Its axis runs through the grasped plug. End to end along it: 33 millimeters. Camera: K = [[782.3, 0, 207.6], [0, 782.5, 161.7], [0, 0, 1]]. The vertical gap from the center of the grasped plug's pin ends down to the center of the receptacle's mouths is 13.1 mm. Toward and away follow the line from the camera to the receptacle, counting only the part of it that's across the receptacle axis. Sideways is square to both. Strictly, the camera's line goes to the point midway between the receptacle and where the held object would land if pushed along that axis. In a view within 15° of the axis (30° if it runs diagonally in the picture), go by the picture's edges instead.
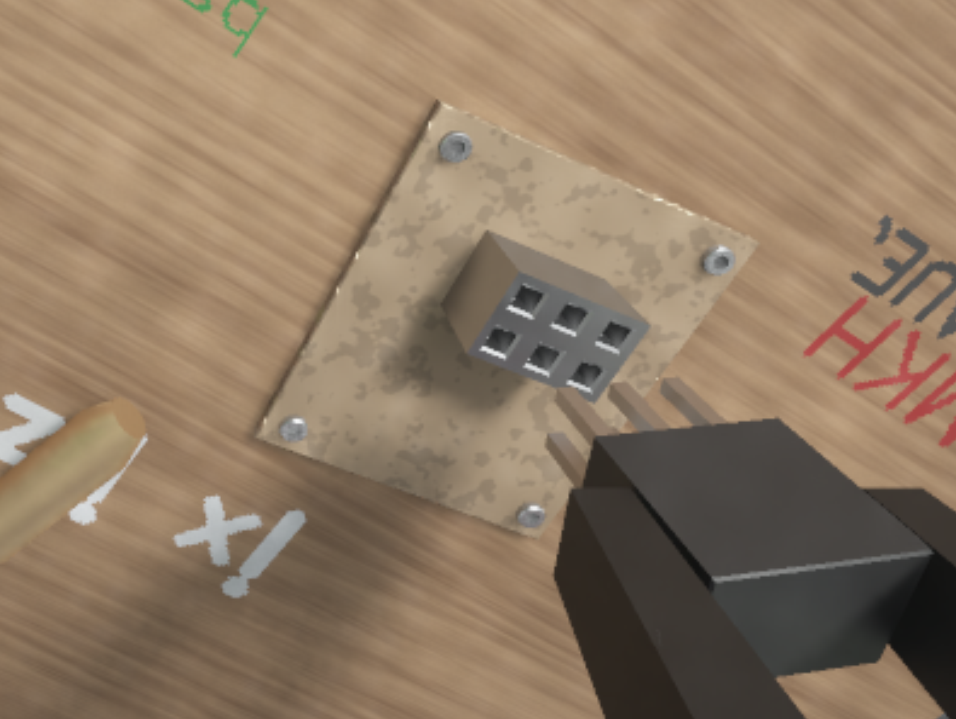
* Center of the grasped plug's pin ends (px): x=611, y=411
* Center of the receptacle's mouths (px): x=558, y=339
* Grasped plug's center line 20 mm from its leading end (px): x=712, y=524
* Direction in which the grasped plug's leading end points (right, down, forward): [-0.14, -0.38, 0.91]
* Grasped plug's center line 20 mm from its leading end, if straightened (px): x=692, y=519
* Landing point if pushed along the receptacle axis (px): x=571, y=358
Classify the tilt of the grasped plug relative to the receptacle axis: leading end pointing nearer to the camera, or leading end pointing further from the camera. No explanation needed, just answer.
Nearer
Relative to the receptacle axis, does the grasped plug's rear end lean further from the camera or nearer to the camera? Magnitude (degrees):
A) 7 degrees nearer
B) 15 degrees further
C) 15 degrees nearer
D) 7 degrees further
D
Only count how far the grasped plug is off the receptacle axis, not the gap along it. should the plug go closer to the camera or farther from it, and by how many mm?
closer to the camera, 4 mm
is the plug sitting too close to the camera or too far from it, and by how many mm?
too far from the camera, 4 mm
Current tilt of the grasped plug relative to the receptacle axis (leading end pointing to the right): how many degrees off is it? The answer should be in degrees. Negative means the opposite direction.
-4
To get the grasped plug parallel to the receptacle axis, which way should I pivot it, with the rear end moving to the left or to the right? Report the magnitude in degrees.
4 degrees left
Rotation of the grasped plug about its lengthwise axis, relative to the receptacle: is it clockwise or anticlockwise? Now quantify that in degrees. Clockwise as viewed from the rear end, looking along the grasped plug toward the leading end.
24 degrees anticlockwise
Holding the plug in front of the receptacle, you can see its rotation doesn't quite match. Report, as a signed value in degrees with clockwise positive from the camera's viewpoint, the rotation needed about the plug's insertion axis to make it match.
+24 degrees
